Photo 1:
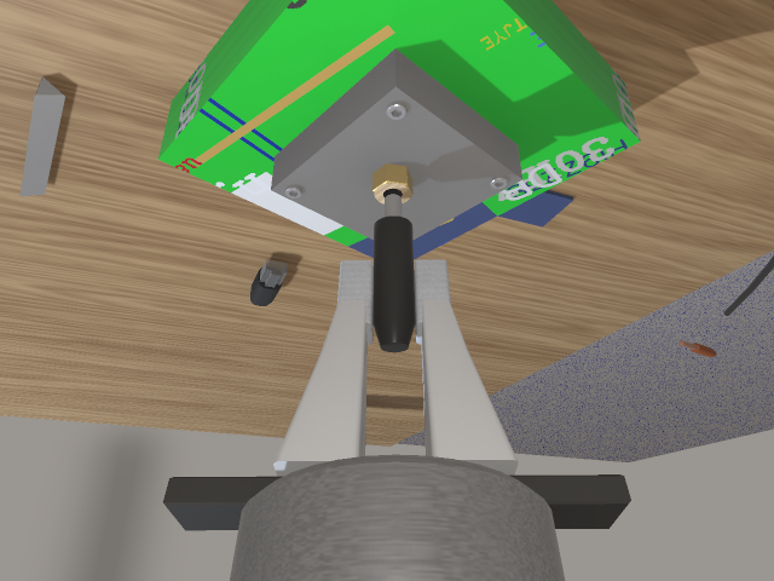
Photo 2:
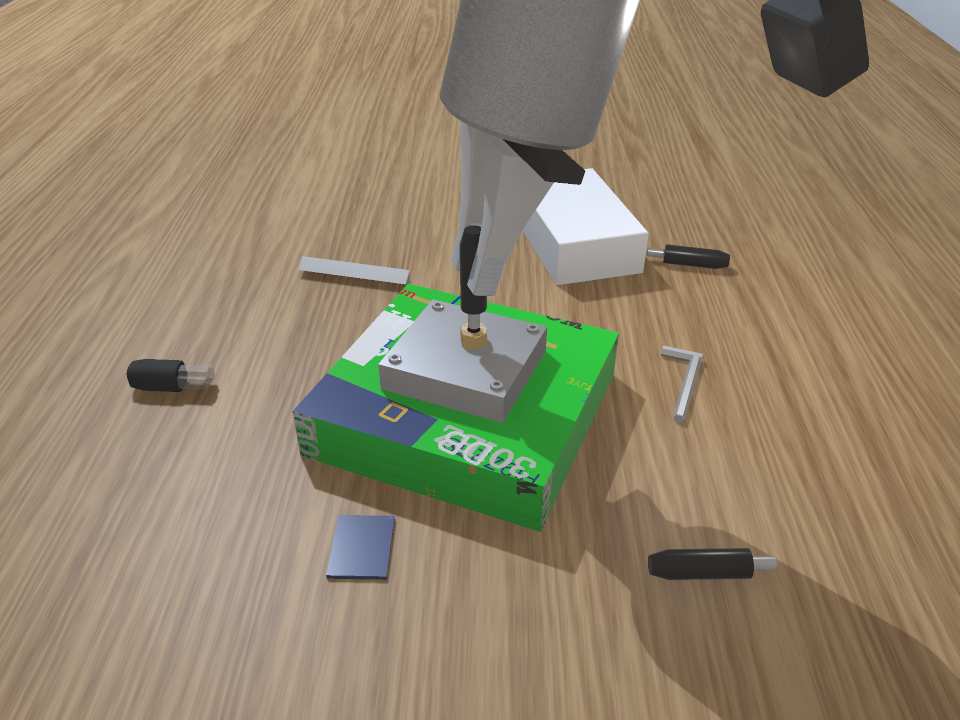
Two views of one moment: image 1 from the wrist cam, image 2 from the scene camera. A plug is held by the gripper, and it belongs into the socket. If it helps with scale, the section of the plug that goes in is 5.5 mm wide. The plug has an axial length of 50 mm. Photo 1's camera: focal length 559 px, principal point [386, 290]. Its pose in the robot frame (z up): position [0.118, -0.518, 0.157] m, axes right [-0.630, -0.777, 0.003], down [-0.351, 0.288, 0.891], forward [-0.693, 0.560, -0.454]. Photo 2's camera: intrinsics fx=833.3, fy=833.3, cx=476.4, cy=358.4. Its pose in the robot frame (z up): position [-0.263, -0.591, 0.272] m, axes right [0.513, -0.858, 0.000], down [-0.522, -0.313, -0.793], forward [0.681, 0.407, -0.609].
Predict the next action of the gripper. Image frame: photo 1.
It's lined up and straight, so slide it straight in.
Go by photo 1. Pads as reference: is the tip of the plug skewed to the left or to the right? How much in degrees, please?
0°
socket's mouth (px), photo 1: [392, 194]
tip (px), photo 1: [393, 197]
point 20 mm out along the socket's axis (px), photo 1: [393, 248]
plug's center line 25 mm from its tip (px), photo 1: [393, 266]
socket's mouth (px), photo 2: [473, 329]
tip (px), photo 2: [473, 327]
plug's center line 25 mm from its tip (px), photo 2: [473, 280]
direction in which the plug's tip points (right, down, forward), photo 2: [0.00, 0.79, 0.61]
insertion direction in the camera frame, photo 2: [0.00, 0.79, 0.61]
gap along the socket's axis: 1.2 mm
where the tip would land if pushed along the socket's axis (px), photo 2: [473, 329]
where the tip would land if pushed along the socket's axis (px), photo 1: [393, 194]
